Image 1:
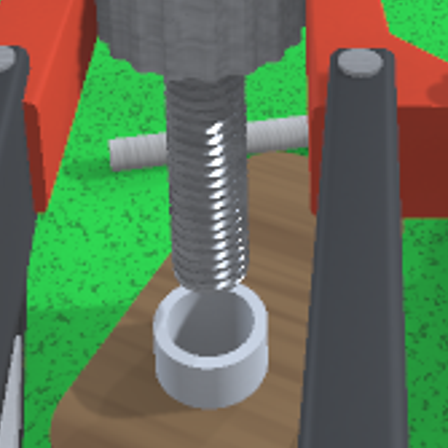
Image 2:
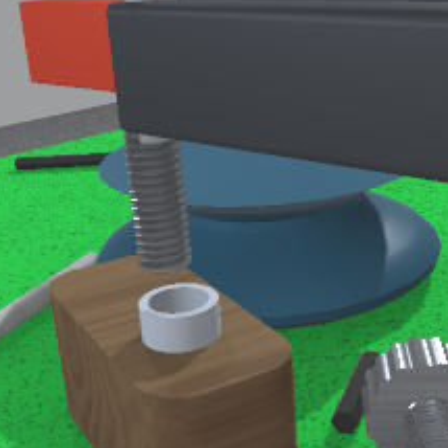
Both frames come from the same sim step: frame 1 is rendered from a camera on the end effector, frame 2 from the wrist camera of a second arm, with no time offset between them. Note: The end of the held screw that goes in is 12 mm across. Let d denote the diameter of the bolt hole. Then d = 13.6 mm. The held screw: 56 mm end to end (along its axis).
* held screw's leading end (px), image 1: (210, 267)
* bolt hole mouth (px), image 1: (210, 321)
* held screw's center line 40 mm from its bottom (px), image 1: (203, 46)
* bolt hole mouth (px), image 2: (178, 299)
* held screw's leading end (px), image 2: (165, 263)
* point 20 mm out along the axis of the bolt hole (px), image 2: (169, 213)
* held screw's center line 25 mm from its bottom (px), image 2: (153, 151)
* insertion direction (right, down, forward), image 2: [0.07, 0.93, 0.37]
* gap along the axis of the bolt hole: 8.1 mm
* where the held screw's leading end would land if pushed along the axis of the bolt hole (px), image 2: (169, 297)
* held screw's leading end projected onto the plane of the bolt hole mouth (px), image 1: (212, 307)

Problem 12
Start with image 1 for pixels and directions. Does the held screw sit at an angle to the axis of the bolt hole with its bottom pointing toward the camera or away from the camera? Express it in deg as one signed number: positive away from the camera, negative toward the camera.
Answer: 0

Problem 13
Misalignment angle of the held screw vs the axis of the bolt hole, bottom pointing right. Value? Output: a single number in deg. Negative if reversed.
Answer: 0

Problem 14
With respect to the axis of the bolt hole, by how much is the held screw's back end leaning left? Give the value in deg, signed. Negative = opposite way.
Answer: 0

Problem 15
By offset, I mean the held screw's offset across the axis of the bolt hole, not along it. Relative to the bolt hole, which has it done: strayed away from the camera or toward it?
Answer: away

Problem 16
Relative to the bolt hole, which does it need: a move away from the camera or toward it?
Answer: toward

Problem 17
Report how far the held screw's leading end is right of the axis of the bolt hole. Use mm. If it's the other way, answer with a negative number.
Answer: 0.3

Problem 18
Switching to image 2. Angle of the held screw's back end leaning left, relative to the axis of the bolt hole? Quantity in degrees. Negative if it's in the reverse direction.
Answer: 0
